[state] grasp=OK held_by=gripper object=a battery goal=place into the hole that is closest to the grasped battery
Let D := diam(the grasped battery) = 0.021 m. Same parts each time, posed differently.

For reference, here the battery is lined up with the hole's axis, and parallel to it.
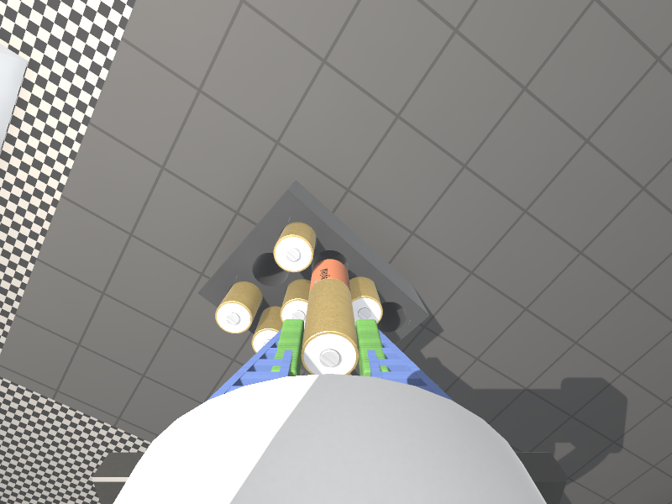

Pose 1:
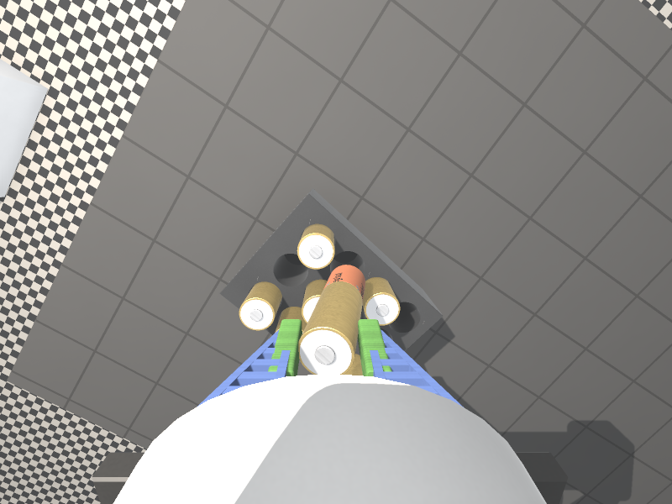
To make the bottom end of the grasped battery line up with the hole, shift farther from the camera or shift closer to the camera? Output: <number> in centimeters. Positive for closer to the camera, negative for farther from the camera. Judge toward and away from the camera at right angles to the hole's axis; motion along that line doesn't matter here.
0.1

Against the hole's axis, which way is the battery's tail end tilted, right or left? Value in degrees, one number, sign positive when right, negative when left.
-9.6
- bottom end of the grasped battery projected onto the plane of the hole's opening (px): (345, 269)
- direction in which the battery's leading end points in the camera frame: [0.17, -0.25, 0.95]

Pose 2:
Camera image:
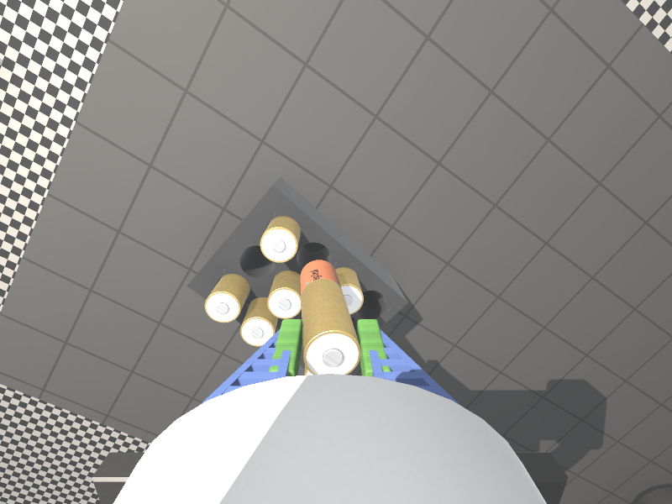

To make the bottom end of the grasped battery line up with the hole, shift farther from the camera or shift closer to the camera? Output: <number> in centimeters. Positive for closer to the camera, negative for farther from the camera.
0.1

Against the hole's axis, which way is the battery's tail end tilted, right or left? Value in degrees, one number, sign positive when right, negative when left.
3.5
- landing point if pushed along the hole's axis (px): (318, 260)
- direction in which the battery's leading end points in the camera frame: [-0.11, -0.30, 0.95]

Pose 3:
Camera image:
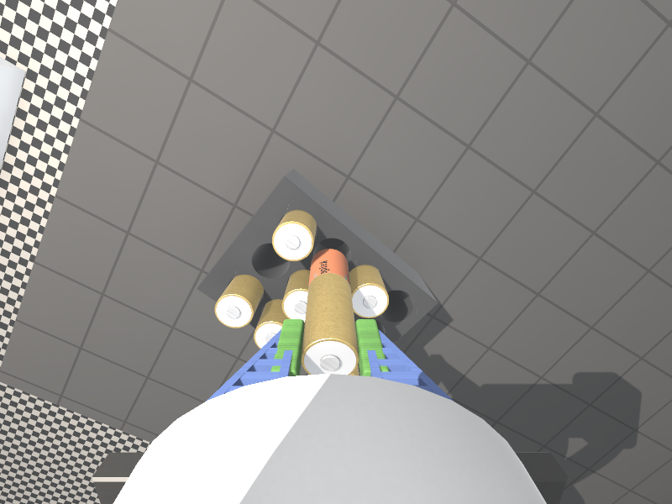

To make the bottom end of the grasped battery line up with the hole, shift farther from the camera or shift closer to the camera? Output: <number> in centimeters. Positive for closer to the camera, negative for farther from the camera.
0.2

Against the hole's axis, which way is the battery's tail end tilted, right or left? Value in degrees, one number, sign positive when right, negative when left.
0.3
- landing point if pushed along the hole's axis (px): (329, 259)
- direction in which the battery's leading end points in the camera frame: [-0.01, -0.43, 0.90]

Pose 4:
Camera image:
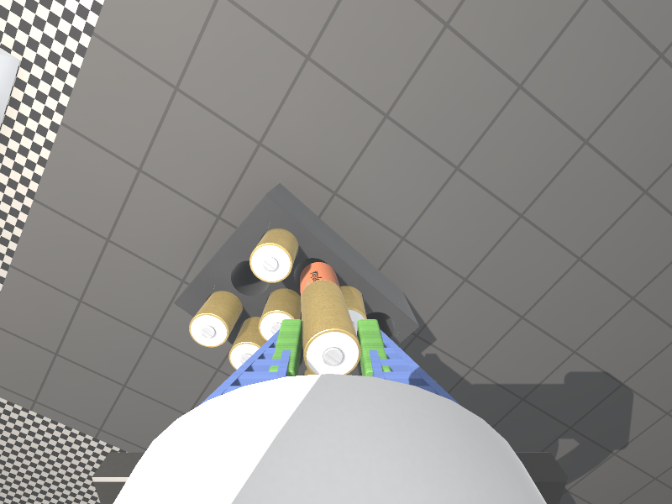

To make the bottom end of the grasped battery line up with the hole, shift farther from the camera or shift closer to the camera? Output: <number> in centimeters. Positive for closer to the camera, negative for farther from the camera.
0.1

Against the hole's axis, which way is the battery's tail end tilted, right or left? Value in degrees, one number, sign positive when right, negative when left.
6.2
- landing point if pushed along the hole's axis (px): (318, 278)
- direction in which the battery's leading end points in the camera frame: [-0.11, -0.28, 0.95]

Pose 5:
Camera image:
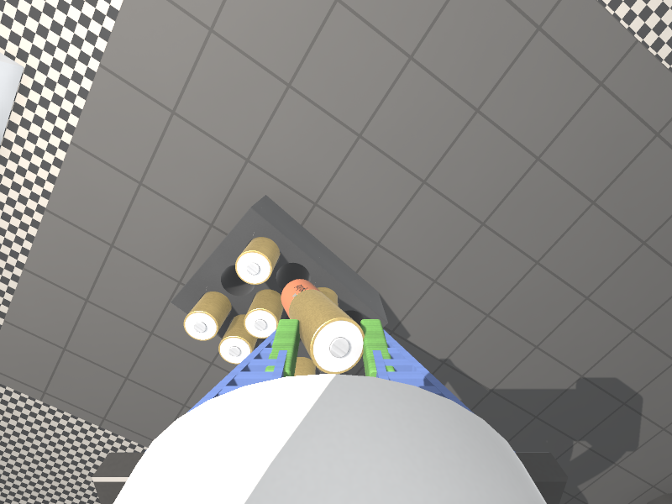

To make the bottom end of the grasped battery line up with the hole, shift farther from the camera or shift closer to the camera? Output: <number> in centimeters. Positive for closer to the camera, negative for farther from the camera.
-0.2

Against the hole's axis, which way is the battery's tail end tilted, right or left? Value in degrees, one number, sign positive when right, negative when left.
13.8
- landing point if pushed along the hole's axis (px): (303, 277)
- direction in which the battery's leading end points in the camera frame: [-0.30, -0.09, 0.95]

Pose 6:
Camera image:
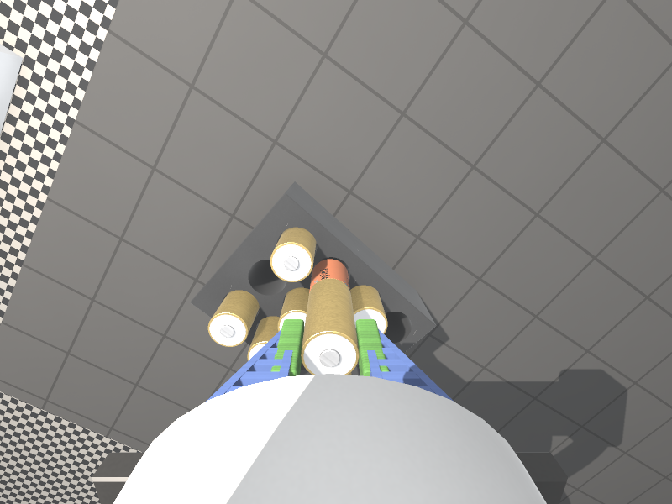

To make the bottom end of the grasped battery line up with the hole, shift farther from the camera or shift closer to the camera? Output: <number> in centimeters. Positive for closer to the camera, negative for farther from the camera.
0.0

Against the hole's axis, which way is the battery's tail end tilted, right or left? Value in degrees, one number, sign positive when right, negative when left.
0.0
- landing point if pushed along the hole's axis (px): (329, 275)
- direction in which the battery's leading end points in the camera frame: [0.00, -0.31, 0.95]

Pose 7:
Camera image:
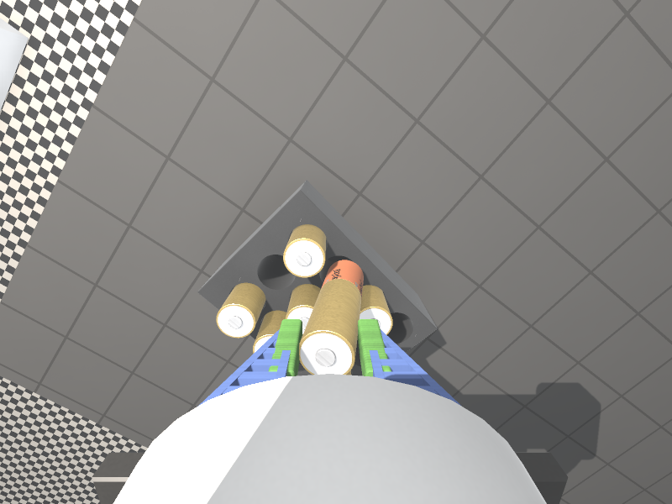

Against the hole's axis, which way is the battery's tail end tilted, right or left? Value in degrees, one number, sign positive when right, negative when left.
-8.4
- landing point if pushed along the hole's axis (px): (345, 273)
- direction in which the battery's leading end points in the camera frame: [0.15, -0.30, 0.94]
